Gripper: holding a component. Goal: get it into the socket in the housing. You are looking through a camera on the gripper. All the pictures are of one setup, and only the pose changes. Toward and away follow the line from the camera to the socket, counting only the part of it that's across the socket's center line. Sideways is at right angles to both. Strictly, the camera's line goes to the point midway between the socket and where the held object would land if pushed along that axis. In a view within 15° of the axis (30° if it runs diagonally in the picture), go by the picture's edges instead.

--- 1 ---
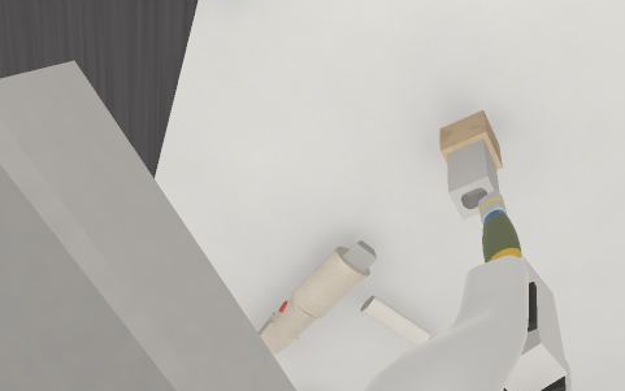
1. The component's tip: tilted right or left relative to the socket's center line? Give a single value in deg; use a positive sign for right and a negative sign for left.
-3
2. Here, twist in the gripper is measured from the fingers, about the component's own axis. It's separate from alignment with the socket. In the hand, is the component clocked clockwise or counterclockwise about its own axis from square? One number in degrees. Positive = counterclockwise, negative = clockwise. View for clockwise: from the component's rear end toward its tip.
13
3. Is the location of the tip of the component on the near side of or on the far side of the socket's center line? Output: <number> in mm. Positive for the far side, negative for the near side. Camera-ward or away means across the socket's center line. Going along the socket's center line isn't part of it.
-1.4
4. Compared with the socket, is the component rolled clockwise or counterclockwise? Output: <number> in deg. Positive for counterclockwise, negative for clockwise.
12
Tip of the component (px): (490, 201)

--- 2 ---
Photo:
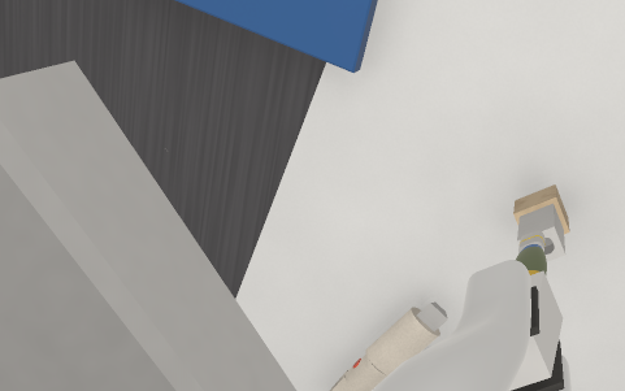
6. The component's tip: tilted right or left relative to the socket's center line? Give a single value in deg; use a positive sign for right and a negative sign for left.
2
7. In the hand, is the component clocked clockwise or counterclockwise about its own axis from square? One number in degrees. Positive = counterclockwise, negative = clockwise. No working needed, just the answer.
0
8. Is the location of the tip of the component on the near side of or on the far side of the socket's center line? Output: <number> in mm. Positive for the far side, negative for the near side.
-6.5
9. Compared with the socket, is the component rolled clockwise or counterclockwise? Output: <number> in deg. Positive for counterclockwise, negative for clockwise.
0
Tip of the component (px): (533, 239)

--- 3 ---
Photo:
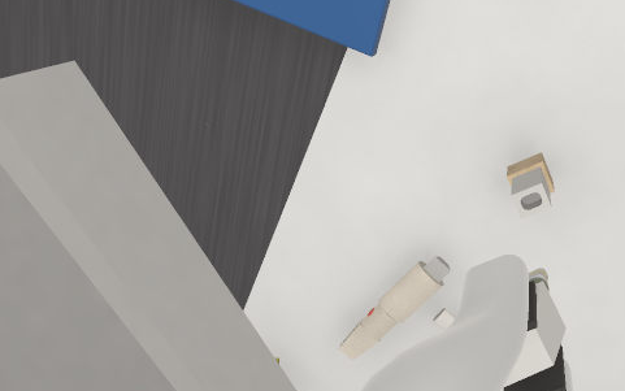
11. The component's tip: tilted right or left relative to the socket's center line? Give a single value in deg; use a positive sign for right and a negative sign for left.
3
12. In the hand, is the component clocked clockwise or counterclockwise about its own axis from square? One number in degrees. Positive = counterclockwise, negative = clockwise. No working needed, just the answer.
4
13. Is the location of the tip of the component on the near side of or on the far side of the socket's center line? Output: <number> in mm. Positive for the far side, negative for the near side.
4.6
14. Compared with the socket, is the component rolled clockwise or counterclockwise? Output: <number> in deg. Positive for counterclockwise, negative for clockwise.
4
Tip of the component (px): (536, 277)

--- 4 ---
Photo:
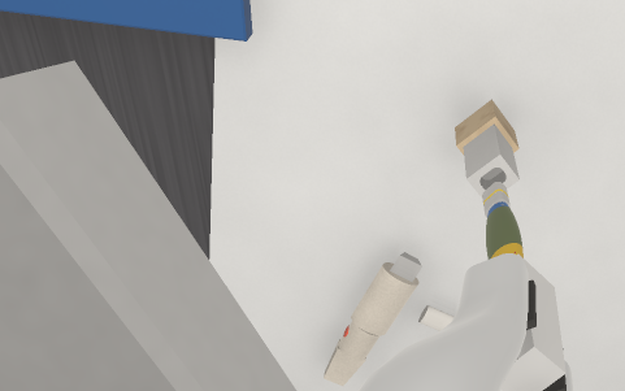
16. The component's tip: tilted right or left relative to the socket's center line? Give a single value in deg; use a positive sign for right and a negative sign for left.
-1
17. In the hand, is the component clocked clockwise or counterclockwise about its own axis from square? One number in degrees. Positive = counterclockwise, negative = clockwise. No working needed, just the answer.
20
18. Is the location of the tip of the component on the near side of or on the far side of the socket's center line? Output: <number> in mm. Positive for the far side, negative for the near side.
-1.5
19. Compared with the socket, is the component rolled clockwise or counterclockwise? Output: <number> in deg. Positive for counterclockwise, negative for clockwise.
7
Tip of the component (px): (494, 192)

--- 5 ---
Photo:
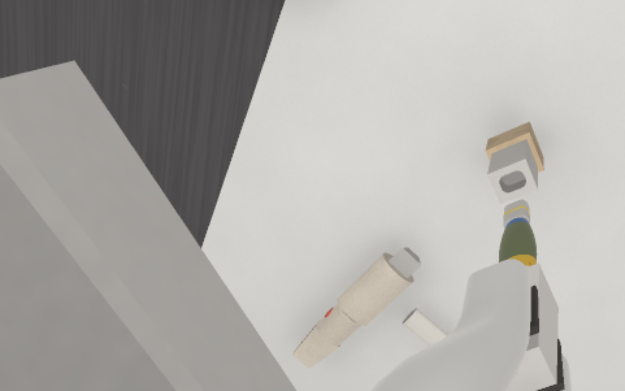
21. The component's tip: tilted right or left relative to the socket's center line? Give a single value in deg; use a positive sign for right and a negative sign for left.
-2
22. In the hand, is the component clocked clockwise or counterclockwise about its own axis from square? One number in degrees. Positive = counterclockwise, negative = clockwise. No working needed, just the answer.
0
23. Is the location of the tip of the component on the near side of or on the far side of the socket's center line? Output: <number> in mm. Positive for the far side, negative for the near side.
3.3
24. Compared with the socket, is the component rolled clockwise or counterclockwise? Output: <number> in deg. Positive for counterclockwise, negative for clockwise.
0
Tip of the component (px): (516, 209)

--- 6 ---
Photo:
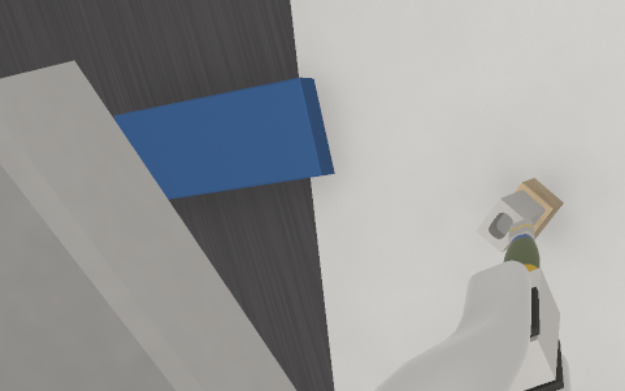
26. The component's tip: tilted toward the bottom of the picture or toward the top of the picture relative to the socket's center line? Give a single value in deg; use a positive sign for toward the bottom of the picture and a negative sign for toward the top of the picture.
-16
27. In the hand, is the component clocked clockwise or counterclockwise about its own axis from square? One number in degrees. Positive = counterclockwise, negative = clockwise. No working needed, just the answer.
0
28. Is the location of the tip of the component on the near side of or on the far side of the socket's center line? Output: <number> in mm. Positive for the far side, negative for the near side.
-5.6
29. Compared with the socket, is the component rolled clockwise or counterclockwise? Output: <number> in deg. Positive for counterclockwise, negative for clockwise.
-31
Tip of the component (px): (521, 228)

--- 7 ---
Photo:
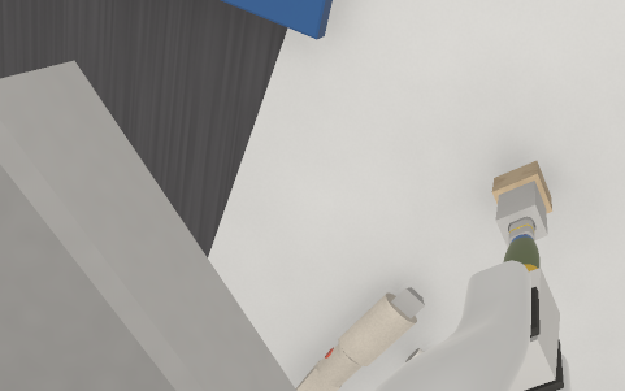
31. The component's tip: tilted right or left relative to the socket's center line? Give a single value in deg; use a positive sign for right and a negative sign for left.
0
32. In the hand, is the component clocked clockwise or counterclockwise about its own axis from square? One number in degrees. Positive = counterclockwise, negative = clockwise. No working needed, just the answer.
0
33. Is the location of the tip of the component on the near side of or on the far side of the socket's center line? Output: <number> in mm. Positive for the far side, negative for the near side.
0.0
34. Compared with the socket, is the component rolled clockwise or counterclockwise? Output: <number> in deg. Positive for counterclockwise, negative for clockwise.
0
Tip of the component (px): (521, 228)

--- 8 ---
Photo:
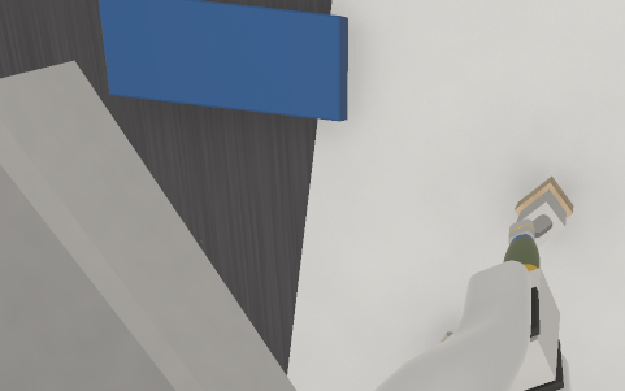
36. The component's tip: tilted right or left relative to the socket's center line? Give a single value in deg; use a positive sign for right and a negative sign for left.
-4
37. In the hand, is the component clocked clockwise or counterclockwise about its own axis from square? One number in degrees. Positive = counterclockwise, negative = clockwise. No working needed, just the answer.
0
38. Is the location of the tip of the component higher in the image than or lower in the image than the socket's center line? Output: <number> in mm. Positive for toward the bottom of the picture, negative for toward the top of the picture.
-2.6
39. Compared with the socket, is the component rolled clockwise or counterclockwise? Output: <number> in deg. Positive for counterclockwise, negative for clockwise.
-16
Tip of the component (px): (521, 228)
